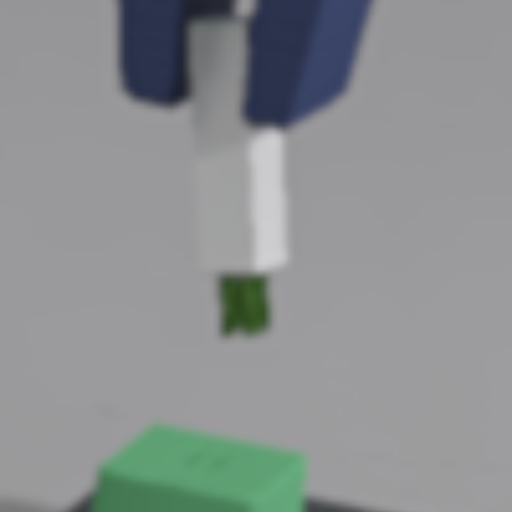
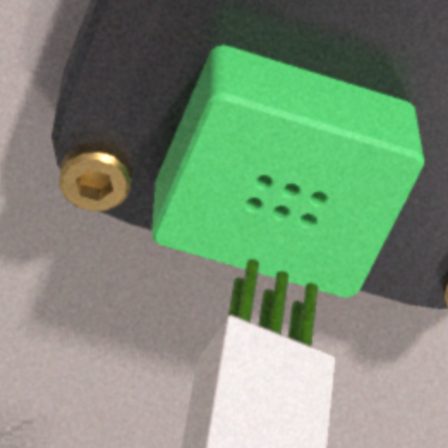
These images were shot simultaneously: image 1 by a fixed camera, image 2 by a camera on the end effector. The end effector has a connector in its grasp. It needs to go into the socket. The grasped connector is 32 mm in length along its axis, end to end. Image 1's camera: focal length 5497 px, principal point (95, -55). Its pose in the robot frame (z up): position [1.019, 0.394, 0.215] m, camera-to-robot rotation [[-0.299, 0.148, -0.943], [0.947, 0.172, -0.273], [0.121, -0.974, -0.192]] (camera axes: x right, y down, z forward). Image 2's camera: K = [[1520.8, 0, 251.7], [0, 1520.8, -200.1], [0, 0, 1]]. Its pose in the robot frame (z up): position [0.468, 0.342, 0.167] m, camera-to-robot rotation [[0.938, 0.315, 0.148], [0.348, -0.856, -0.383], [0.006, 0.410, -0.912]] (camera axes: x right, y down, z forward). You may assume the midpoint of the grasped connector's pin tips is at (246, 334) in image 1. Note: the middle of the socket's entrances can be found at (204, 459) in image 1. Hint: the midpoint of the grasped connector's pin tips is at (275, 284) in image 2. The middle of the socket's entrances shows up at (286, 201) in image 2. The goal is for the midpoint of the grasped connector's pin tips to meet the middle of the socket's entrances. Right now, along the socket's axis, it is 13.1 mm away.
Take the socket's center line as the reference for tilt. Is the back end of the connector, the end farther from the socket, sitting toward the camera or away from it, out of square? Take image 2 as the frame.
Away from it

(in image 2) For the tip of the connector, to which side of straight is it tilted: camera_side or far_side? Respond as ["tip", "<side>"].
["tip", "camera_side"]

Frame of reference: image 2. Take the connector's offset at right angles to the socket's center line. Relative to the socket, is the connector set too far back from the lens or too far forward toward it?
Too far forward toward the lens, 2.6 mm.

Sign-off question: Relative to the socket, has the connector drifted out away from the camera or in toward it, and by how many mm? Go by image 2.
In toward the camera, 2.6 mm

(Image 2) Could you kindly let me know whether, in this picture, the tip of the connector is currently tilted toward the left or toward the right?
The tip is tilted toward the right.
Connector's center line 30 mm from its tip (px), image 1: (232, 36)
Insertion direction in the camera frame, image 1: [-0.12, 0.97, 0.19]
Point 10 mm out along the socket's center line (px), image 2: (289, 282)
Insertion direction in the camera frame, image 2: [-0.01, -0.41, 0.91]
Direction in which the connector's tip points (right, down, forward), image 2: [0.13, -0.55, 0.83]
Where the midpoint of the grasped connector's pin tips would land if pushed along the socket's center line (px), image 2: (272, 177)
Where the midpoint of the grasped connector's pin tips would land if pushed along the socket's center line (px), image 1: (229, 459)
